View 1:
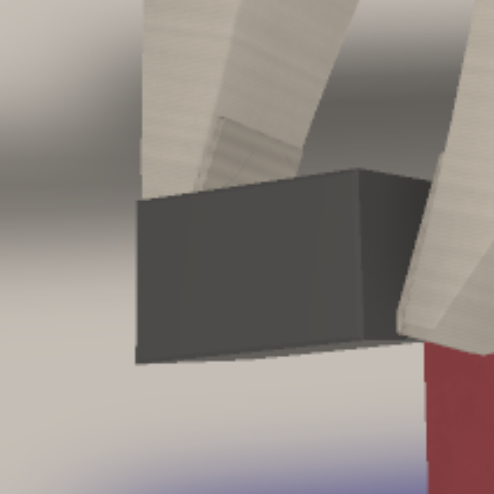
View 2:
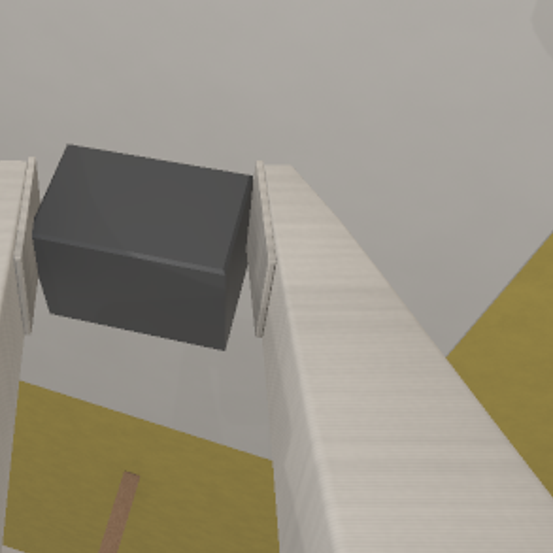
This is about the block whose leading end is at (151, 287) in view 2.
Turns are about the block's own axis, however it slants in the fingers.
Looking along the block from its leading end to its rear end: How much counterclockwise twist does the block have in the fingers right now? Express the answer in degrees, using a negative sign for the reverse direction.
16
